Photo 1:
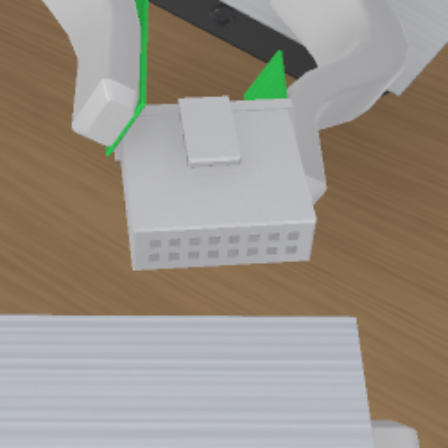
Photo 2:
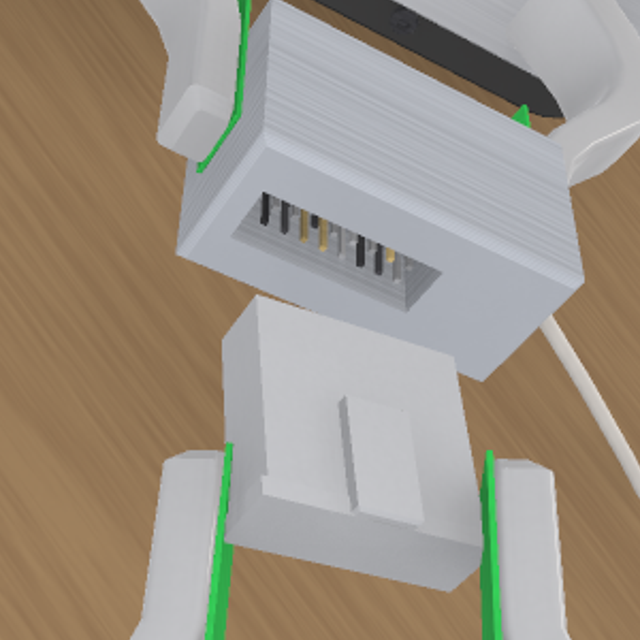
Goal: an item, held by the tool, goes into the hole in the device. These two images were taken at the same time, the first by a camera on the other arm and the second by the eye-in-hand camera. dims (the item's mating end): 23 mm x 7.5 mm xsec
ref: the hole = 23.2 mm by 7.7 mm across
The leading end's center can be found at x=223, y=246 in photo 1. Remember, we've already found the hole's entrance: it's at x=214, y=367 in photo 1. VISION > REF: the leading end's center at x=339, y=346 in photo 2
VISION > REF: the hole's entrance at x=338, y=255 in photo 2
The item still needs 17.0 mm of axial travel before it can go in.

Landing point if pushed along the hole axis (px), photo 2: x=340, y=233
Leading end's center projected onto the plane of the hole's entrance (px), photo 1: x=228, y=352
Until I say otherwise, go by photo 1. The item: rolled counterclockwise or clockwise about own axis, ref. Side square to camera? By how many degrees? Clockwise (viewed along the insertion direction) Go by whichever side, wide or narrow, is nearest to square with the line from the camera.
11° counterclockwise
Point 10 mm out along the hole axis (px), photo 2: x=337, y=319
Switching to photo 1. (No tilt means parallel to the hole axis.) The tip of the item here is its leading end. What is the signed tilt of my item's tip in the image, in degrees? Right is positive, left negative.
6°
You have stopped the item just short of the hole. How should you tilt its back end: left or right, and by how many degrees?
Right, 6°
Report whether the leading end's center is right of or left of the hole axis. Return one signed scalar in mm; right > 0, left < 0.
2
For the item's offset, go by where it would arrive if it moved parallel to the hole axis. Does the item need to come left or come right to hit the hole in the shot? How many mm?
Left, 2 mm
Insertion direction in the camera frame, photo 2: [-0.01, -0.72, 0.69]
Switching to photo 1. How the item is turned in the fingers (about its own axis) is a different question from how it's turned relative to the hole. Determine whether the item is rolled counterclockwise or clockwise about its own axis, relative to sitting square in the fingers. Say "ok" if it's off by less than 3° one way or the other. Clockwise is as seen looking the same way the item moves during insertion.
Clockwise
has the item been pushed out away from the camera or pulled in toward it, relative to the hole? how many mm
pulled in toward the camera, 3 mm
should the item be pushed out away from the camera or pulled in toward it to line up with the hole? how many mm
pushed out away from the camera, 3 mm
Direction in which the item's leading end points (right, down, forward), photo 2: [-0.10, -0.75, 0.65]
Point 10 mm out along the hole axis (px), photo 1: x=212, y=303
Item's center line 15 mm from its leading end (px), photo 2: x=353, y=467
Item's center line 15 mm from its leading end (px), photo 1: x=208, y=166
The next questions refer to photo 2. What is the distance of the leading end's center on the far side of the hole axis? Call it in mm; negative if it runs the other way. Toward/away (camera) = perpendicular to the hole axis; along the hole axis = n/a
-3
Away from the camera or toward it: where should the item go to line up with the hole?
Away from it
